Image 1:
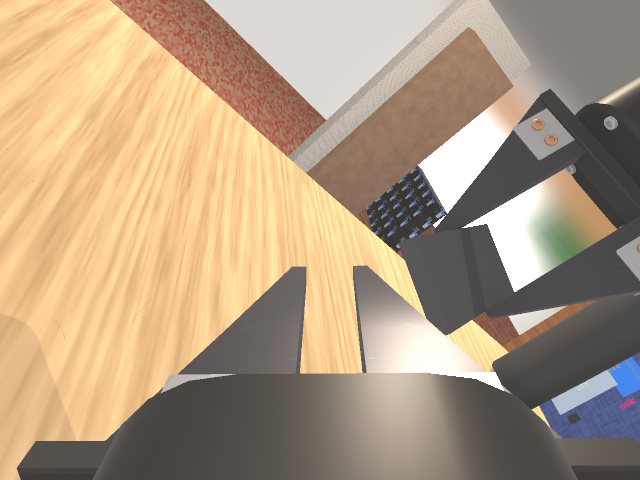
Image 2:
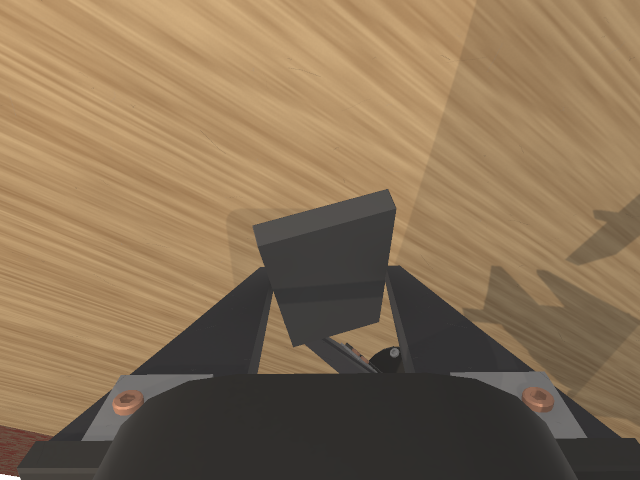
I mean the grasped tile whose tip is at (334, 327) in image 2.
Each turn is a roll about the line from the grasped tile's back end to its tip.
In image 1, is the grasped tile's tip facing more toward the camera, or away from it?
toward
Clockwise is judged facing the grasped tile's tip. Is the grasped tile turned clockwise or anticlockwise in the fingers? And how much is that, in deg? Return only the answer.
16 deg clockwise
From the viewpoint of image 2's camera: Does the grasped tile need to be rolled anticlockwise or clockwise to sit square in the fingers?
clockwise
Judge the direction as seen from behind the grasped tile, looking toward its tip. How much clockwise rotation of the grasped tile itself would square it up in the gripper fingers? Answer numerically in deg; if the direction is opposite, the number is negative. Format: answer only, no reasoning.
16
